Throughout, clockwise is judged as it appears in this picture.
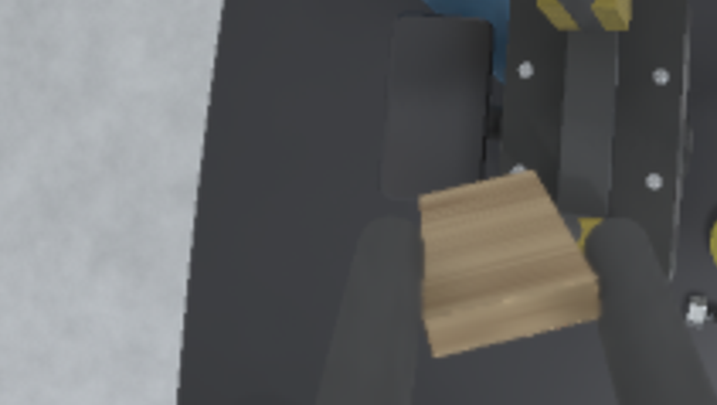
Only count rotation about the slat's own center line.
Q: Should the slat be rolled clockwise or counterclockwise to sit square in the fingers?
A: clockwise

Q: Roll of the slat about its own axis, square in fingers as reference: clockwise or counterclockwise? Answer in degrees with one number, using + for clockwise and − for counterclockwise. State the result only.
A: -13.4
